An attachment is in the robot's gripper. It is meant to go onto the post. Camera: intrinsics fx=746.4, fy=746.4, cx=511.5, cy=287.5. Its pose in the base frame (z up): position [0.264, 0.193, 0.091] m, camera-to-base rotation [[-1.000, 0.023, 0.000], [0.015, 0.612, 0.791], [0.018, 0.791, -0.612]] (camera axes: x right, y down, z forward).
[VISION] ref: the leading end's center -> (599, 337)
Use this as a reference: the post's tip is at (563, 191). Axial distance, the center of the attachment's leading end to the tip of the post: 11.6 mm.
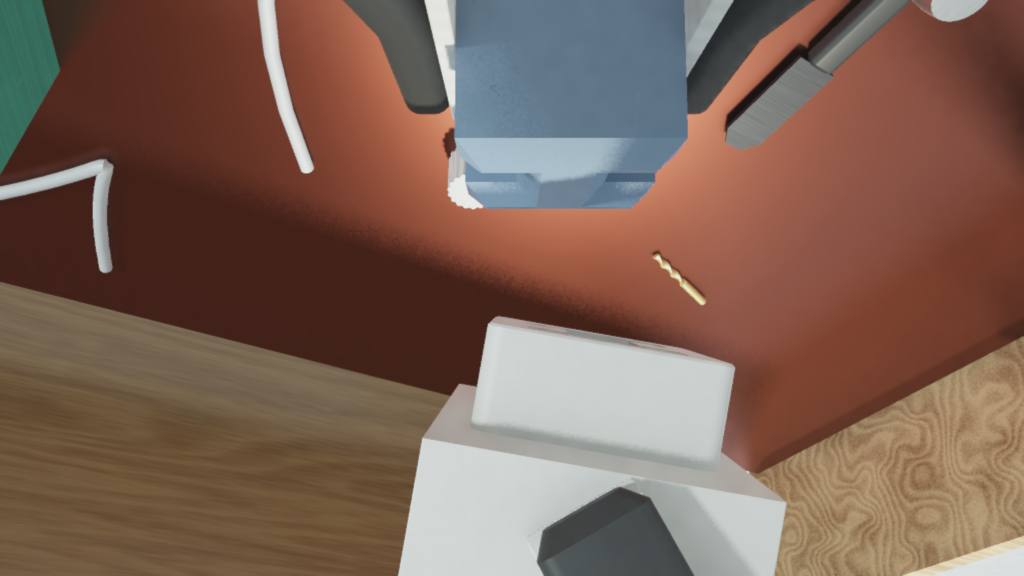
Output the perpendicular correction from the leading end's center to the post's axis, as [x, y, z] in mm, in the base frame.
[6.3, -24.1, 14.3]
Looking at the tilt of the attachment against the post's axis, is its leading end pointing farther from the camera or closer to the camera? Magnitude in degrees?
closer, 5°
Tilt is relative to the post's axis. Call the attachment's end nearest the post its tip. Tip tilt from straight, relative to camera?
5° toward the camera.
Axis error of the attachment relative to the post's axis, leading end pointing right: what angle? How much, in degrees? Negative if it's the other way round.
10
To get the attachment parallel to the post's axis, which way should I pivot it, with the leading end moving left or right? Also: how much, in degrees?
left, 10°
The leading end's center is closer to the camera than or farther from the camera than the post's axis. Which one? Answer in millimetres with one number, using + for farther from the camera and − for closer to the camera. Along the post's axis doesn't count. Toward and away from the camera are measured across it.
28
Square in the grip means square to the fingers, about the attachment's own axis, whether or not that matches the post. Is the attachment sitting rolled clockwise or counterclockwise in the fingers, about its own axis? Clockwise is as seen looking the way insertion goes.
clockwise
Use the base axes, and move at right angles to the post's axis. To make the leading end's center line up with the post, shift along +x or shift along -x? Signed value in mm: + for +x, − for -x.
6
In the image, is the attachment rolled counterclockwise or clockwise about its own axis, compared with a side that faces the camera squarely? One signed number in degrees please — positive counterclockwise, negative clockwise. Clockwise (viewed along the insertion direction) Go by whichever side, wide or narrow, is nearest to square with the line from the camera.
-7
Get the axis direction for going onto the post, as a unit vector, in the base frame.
[-0.02, -0.52, -0.86]
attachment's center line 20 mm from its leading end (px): (572, 495)
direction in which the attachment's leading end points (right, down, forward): [0.17, -0.99, 0.01]
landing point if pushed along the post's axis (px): (598, 245)
